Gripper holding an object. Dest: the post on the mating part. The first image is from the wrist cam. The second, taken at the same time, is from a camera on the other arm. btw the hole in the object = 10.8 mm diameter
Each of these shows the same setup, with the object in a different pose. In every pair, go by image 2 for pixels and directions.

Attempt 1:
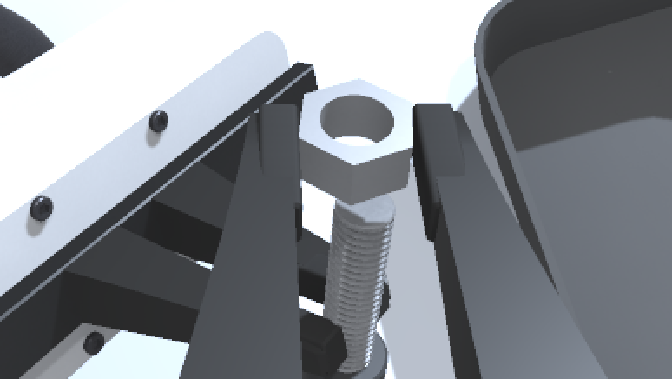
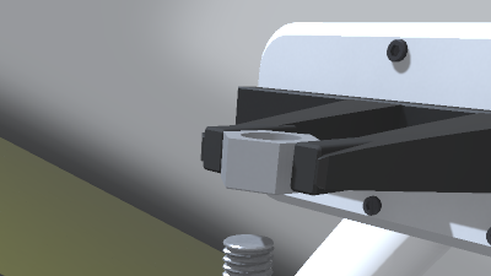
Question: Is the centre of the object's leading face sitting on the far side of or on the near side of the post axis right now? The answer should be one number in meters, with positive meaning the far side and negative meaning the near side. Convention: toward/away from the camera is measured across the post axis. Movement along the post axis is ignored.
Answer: -0.0012
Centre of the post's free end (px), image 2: (248, 240)
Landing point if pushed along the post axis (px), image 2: (263, 242)

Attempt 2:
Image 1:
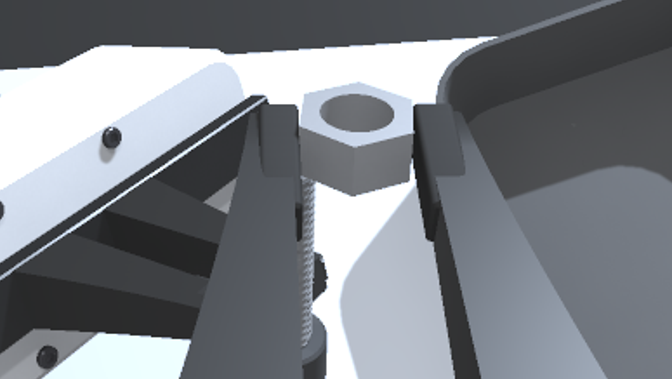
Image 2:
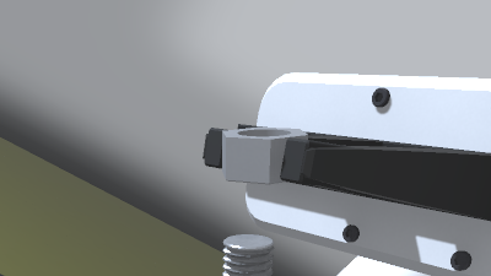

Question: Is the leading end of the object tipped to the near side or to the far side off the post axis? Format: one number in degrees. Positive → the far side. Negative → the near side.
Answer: 0.8

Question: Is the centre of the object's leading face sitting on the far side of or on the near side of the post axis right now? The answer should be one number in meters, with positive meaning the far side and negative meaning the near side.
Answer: 0.0158
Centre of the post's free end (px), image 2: (248, 240)
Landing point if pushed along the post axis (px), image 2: (260, 220)

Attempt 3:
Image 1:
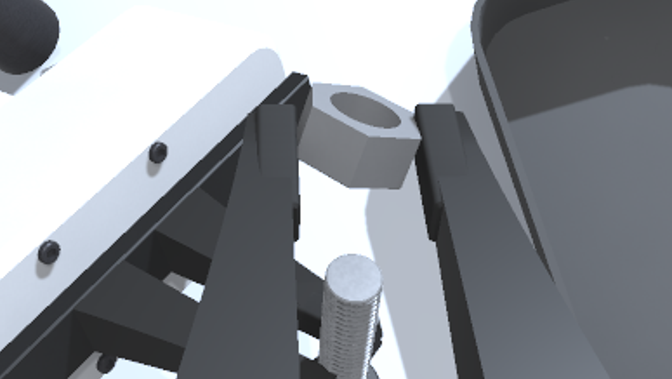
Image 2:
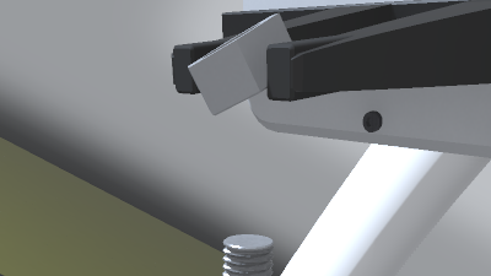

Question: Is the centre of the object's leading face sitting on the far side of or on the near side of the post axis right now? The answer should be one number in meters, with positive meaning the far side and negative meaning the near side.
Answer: -0.0038
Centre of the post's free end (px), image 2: (248, 240)
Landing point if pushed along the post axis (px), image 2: (248, 246)

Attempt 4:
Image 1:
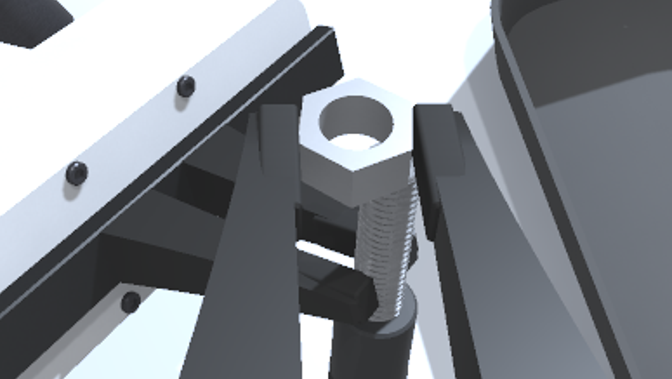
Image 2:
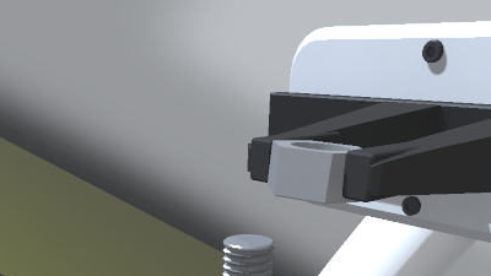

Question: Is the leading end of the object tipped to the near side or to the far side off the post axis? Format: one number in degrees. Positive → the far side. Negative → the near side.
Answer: -1.4
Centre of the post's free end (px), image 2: (248, 240)
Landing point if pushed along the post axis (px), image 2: (309, 240)

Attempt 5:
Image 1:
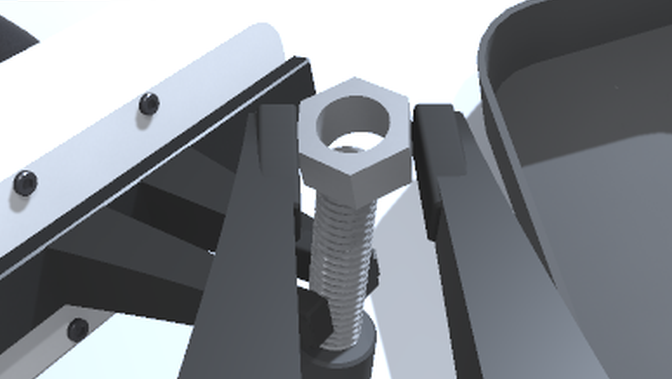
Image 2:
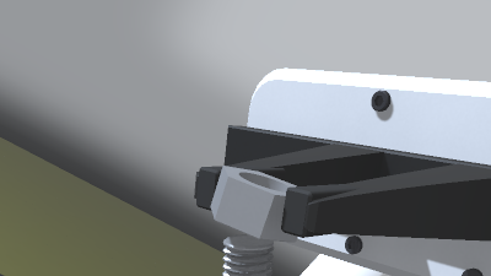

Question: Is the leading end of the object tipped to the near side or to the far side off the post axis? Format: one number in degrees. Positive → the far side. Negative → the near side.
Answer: 0.1

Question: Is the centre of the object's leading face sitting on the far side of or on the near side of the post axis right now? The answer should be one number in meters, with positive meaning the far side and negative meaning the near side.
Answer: 0.0019
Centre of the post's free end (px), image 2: (248, 240)
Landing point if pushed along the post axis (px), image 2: (251, 237)

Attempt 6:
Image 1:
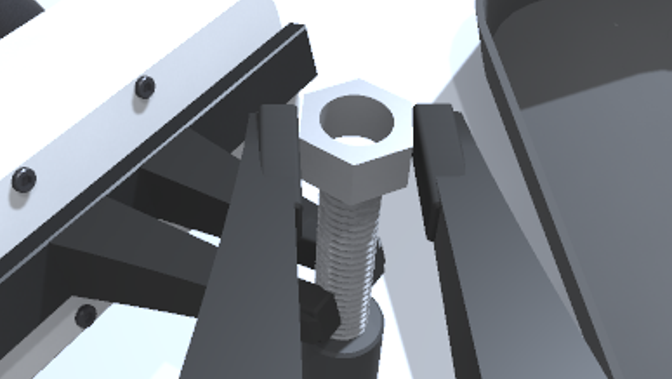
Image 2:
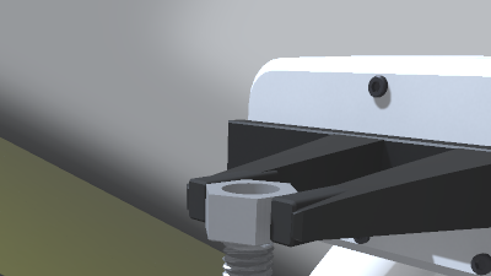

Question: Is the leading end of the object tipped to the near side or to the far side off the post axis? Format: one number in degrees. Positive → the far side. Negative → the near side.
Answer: 0.0

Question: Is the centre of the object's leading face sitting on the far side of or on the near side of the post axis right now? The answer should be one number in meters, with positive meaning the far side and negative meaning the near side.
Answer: 0.0000
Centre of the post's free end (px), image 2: (248, 240)
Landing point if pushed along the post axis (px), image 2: (248, 240)
